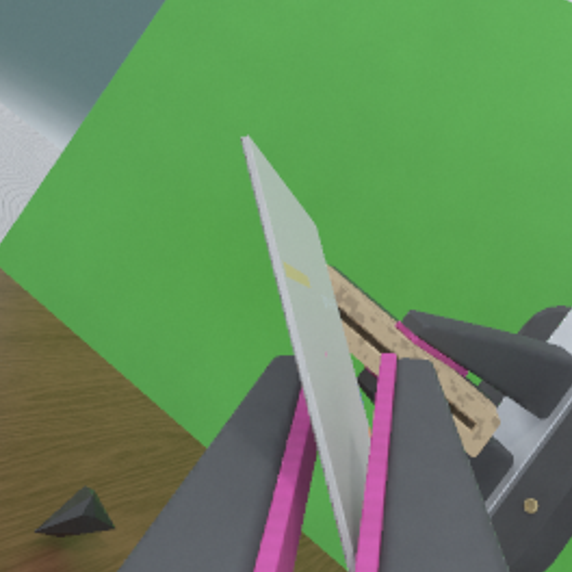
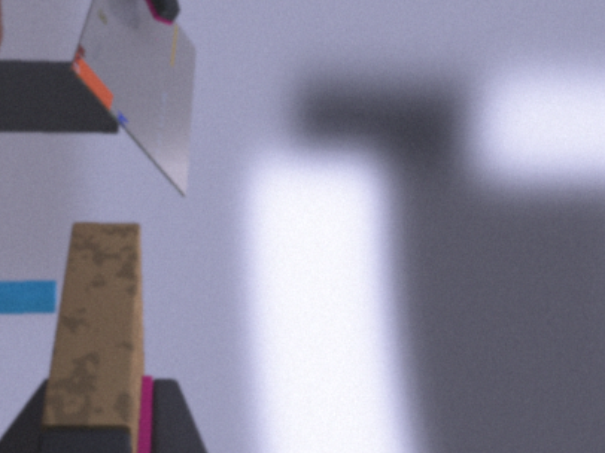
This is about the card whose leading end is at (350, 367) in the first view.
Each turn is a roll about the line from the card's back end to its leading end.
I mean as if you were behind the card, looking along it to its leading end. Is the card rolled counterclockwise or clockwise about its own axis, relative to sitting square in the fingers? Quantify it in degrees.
17.8° counterclockwise
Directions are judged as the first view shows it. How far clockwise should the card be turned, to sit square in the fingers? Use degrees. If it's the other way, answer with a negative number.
17.8
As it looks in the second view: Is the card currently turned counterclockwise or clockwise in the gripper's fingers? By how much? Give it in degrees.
17.8° clockwise
